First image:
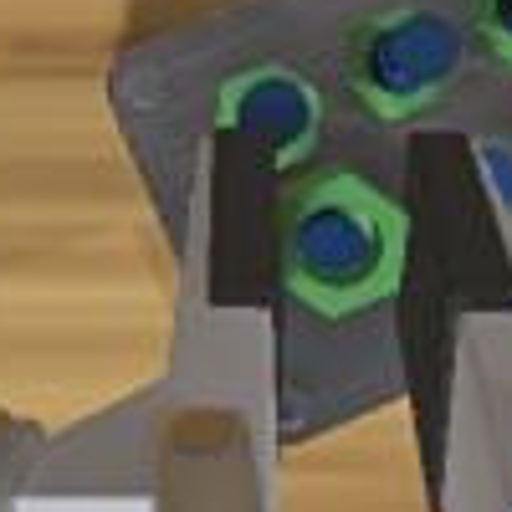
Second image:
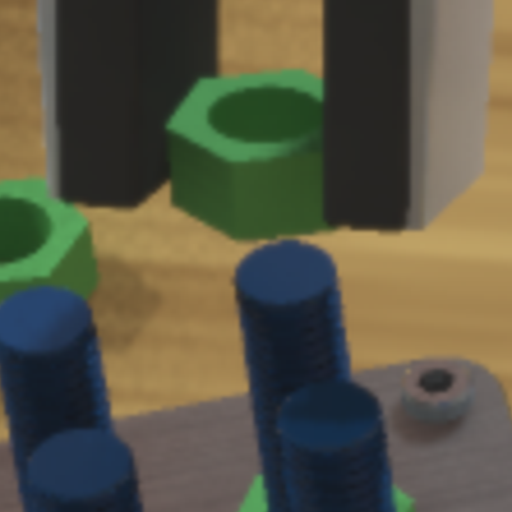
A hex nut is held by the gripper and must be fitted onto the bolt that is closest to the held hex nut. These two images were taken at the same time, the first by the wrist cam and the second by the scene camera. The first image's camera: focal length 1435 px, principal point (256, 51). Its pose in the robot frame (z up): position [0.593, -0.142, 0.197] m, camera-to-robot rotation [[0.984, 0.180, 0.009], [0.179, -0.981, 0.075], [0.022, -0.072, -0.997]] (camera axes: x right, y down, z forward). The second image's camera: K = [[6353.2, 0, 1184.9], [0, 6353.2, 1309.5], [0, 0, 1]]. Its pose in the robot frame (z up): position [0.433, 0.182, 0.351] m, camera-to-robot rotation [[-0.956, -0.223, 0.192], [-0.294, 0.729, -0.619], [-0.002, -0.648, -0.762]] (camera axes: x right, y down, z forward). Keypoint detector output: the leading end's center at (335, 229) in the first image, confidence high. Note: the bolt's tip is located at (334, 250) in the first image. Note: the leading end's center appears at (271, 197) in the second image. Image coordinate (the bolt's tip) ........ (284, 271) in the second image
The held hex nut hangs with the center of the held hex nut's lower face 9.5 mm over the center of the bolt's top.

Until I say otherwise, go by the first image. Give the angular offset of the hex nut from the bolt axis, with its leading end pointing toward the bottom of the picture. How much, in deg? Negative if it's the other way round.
-11
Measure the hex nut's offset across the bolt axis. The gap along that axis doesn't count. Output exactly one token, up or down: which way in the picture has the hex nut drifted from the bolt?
up
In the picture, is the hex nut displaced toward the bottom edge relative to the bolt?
No
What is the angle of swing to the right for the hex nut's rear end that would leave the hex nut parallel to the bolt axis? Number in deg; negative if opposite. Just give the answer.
1
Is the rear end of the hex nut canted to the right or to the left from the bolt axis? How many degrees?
1 degree left
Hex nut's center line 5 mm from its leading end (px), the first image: (338, 241)
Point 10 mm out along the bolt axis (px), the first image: (342, 256)
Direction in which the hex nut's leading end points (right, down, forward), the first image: [-0.01, -0.12, 0.99]
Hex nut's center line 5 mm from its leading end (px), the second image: (267, 136)
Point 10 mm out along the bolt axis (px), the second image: (270, 167)
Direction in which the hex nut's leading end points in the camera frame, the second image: [-0.03, 0.78, 0.63]
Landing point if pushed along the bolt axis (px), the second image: (285, 296)
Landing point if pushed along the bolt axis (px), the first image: (328, 225)
